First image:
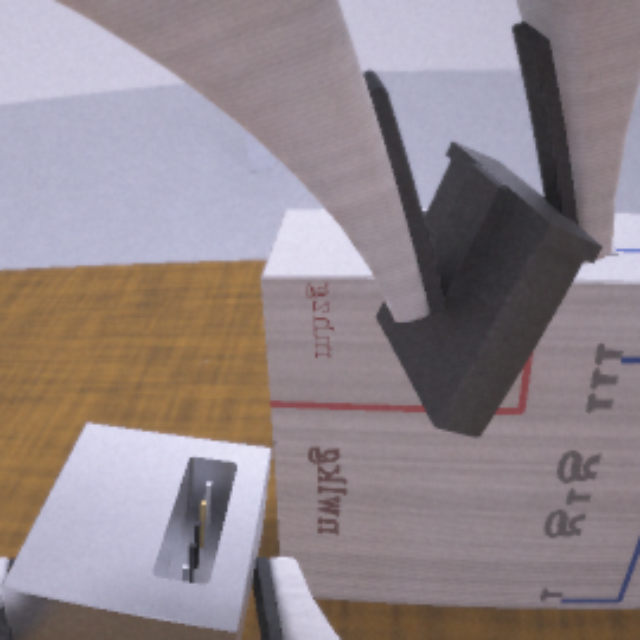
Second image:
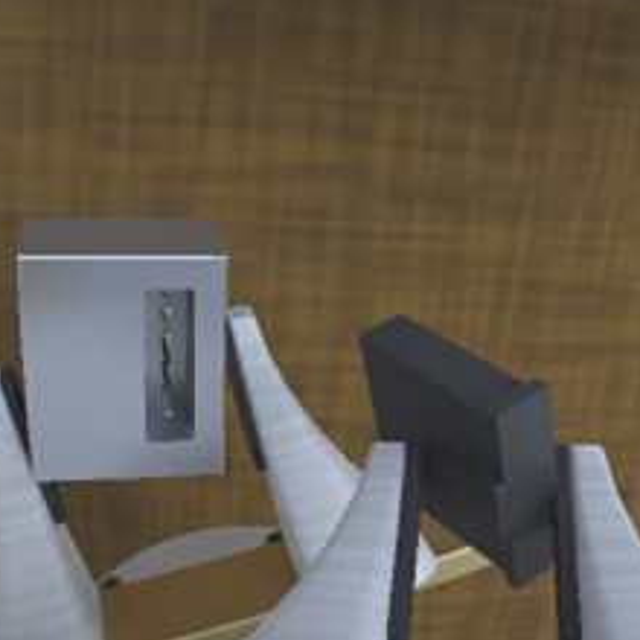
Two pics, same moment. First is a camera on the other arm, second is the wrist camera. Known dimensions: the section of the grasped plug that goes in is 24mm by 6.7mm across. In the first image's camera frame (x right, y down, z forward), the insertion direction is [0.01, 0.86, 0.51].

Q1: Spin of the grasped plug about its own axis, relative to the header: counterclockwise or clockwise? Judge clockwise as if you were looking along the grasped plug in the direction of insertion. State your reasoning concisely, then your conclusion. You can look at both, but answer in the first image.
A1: Across its leading end, its midline runs from x=400, y=366 to x=445, y=379
Matched to the header, that would run from x=399, y=363 to x=447, y=383
So it's rolled about 15° counterclockwise
Answer: counterclockwise
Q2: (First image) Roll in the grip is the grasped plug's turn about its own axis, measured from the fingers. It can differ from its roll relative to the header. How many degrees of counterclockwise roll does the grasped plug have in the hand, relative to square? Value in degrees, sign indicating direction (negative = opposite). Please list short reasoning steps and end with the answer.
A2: Across its leading end, its midline runs from x=400, y=366 to x=445, y=379
Square in the fingers, that would run from x=399, y=364 to x=446, y=381
So it's rolled about 9° counterclockwise
Answer: +9
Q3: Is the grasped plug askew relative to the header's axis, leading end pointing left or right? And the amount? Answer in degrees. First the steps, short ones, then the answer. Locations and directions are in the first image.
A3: Leading end at x=423, y=373
20 mm back along its center line: x=500, y=228
If it were straight, that would be at x=452, y=217
The difference has a component of 51.5 px right
At about 8.71 px/mm, that's 51.5 / 8.71 = 5.9 mm
Its rear end leans asin(5.9 / 20) = 17° that way, so its leading end points left
Answer: left, 17°
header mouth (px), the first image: x=198, y=514
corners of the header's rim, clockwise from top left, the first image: x=189, y=455, x=238, y=462, x=208, y=585, x=150, y=575
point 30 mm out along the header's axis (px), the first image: x=207, y=314
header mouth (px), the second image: x=169, y=368
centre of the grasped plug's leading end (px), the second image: x=394, y=403
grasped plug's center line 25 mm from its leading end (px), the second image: x=531, y=493
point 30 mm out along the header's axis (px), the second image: x=196, y=488
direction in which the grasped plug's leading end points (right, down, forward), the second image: [-0.64, -0.22, 0.74]
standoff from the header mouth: 22.6 mm
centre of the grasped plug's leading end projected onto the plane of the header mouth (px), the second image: x=347, y=327
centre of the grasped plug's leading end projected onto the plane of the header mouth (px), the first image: x=391, y=512
